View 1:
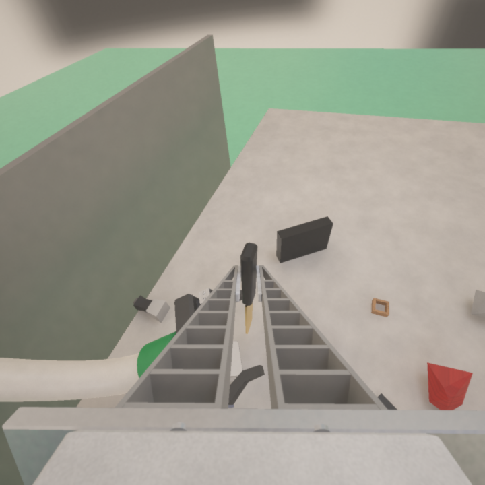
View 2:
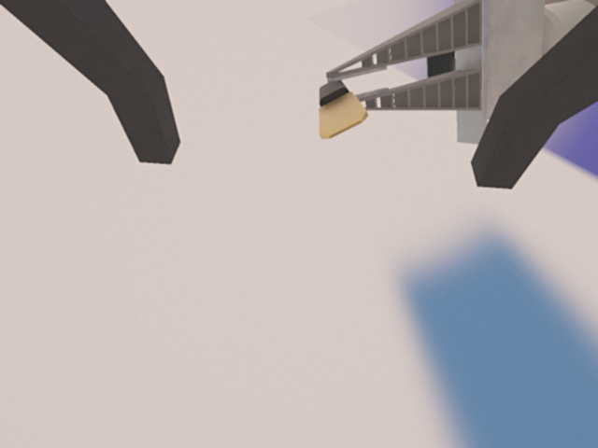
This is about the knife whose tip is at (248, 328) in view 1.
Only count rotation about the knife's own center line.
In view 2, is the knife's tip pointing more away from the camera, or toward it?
toward

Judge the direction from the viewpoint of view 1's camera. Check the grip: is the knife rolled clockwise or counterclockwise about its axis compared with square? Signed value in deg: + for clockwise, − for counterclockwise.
+18

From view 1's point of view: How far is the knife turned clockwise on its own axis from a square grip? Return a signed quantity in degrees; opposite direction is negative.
+18
